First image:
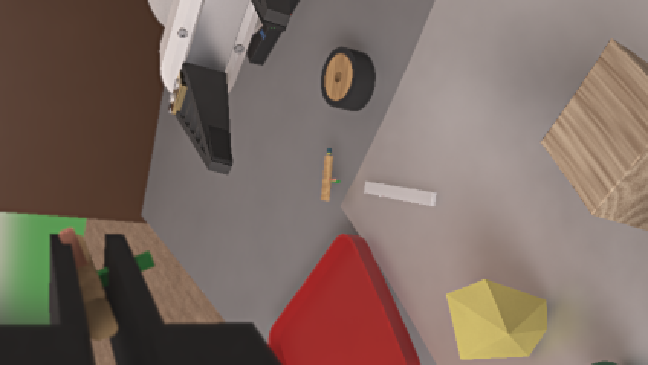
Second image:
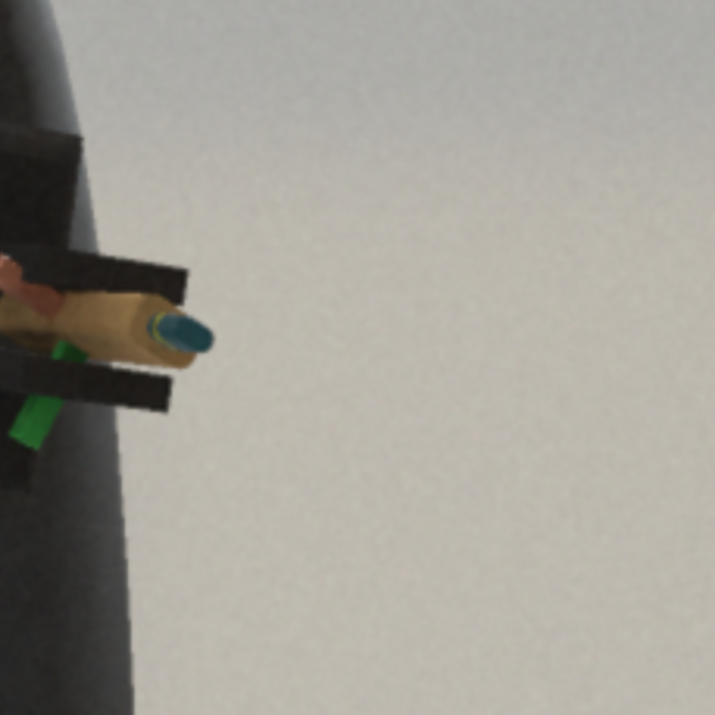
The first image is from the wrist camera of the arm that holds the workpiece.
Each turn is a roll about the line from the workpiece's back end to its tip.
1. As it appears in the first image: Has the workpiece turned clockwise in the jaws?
no
